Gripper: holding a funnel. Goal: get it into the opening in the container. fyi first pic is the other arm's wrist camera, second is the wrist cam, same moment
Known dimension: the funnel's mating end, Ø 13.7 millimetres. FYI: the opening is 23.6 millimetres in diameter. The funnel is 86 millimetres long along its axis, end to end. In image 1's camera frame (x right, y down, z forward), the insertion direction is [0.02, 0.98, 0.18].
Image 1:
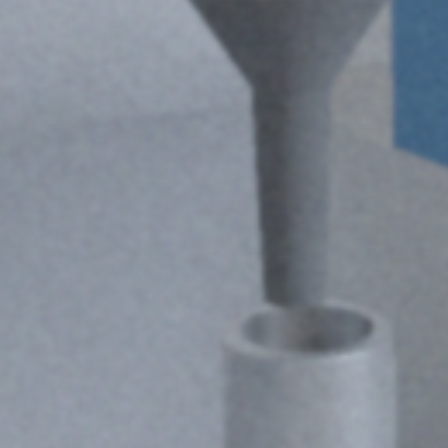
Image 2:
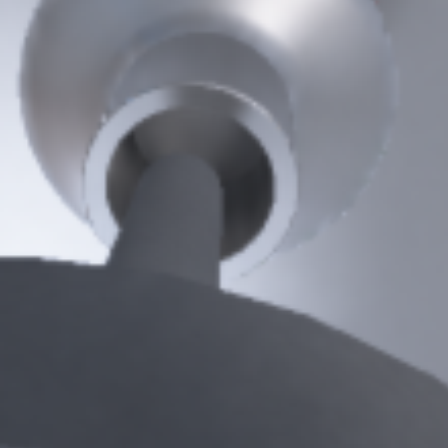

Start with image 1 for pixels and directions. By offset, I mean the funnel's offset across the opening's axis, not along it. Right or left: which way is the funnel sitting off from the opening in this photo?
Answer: left
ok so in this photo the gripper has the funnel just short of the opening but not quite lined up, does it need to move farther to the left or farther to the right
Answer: farther to the right
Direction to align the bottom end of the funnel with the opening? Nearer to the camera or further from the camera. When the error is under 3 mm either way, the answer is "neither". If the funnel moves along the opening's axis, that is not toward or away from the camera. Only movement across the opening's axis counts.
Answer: neither
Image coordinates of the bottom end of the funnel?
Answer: [294, 297]
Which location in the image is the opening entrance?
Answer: [306, 327]
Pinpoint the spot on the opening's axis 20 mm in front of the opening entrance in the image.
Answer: [305, 217]
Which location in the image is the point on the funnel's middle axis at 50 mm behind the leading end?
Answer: [289, 13]
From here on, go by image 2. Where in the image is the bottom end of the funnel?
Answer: [179, 192]
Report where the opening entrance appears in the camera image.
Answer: [190, 187]
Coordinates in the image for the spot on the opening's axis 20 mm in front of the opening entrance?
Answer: [177, 261]
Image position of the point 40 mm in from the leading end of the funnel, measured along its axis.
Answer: [138, 392]
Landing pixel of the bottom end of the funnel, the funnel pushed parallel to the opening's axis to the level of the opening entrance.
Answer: [183, 174]
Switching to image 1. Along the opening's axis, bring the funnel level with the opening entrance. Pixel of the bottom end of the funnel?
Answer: [295, 329]
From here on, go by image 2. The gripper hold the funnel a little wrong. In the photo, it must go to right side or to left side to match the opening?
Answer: Right side
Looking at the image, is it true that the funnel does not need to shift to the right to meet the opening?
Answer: No
